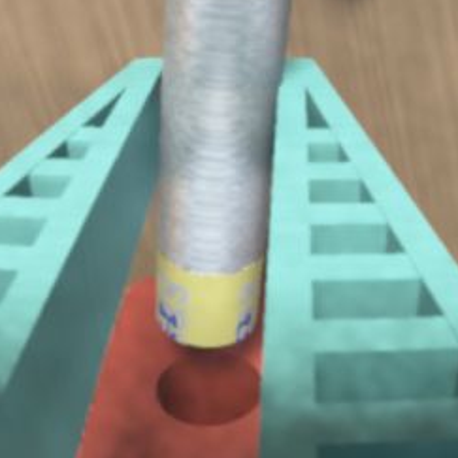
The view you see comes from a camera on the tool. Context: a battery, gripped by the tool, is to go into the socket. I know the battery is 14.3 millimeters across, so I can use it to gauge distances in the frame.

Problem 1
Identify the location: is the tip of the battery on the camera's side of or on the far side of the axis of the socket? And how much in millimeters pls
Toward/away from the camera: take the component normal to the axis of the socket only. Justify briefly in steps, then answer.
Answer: Tip at [206, 315], socket at [209, 387]
Gap along the axis ≈ 9.4 mm
Pushed straight in, it lands at [210, 363]
Its miss has a component of 23.9 px away from the camera
Scale that way ≈ 4.53 px/mm
Offset = 23.9 / 4.53 = 5.3 mm
Answer: far side, 5.3 mm

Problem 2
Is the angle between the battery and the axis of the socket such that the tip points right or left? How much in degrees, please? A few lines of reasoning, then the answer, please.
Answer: Tip at [206, 315]
30 mm back along its center line: [218, 131]
If it were straight, that would be at [192, 124]
The difference has a component of 25.2 px right
At about 8.11 px/mm, that's 25.2 / 8.11 = 3.1 mm
Its back end leans asin(3.1 / 30) = 6° that way, so its tip points left
Answer: left, 6°

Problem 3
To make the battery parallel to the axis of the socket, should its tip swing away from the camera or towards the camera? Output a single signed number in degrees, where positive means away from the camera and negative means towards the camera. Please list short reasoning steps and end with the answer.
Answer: If it were straight, the battery would be seen about 51° from end-on
It's seen about 48° from end-on
Its back end leans 51 - 48 = 3° towards the camera, so its tip points away from the camera
Answer: -3

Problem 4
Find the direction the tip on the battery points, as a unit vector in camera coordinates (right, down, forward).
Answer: [-0.11, 0.92, 0.38]

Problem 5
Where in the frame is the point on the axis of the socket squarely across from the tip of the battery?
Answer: [204, 339]
